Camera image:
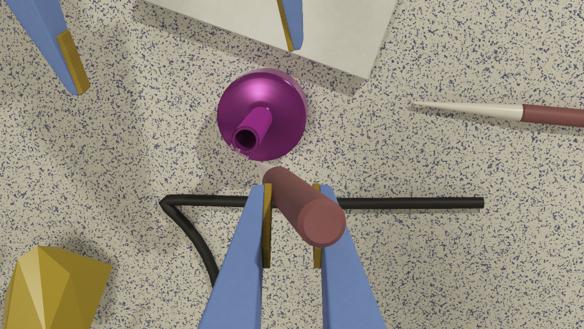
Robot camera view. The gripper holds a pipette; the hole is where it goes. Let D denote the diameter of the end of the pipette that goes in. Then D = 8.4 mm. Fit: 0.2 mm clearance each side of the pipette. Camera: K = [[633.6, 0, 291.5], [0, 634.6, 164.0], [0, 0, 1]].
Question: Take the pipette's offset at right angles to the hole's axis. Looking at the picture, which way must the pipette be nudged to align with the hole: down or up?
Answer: Up
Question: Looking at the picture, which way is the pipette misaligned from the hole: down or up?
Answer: Down
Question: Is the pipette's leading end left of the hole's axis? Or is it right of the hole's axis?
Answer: right
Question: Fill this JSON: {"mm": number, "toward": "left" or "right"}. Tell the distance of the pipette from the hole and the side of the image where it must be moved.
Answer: {"mm": 8, "toward": "left"}
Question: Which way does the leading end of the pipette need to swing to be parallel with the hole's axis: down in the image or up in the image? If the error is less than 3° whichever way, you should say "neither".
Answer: up
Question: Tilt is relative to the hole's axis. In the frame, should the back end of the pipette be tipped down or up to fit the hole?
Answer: down
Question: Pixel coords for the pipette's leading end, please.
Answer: (258, 164)
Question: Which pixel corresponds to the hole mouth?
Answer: (245, 140)
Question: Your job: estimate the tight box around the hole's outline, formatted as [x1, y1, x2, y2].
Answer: [234, 129, 256, 150]
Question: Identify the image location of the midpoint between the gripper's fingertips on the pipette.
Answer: (291, 193)
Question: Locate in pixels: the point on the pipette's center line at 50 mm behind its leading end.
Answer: (275, 180)
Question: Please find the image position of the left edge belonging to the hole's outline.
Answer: (234, 140)
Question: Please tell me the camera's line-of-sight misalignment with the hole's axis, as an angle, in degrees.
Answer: 14°
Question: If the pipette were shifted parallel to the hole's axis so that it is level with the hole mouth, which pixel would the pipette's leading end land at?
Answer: (265, 150)
